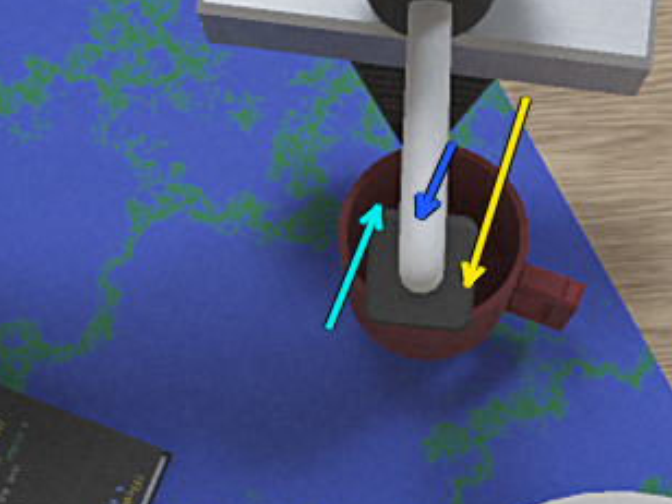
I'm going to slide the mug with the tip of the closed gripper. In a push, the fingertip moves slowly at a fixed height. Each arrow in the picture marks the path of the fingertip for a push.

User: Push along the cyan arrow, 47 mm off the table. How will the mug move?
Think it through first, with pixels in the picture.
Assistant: The push goes from [329, 326] to [377, 207].
In the picture, it goes mostly up.
The center of mass is at [442, 266]. Projected to the push's height, it's at [443, 258].
The push's line passes left of the center of mass.
Pushing up, left of the center of mass, turns it clockwise.
Answer: It slides, and turns clockwise by about 40° (seen from above).
